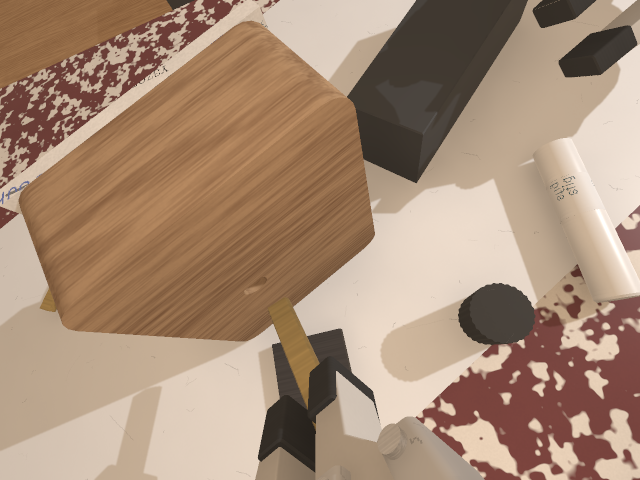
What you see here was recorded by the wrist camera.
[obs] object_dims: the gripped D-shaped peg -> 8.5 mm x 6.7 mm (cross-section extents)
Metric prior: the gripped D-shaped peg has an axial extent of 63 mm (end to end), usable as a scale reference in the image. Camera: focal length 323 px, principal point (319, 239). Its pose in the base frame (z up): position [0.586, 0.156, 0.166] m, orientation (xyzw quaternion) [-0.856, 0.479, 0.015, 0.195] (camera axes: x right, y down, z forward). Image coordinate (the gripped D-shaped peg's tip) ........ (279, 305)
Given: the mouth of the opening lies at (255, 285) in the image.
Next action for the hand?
Tilt the gripped D-shaped peg's back end 9.3 degrees to the right and 19.4 degrees further from the camera, pivoting on its tip. Roll it 3.3 degrees anticlockwise, as seen from its back end. Move the gripped D-shaped peg 2.8 mm to the left and 0.5 mm nearer to the camera. Then push it straight in.

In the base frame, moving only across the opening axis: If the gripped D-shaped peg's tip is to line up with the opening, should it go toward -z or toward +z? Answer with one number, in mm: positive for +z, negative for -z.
+1.1

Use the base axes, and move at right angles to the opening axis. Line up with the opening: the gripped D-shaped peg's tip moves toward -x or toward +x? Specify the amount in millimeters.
-x, 2.5 mm

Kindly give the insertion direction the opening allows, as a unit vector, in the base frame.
[0.32, 0.95, 0.00]

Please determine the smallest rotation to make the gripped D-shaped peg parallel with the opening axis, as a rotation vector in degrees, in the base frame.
[20, -7, 5]

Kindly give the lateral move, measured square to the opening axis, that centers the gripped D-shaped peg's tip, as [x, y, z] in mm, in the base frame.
[-2.5, 0.9, 1.1]
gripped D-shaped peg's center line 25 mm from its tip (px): (305, 366)
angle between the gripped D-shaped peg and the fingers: 34.8 degrees
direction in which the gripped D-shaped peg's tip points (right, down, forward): [-0.41, -0.60, 0.69]
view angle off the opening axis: 67.2 degrees
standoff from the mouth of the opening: 11.3 mm
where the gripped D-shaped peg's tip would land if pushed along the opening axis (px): (262, 281)
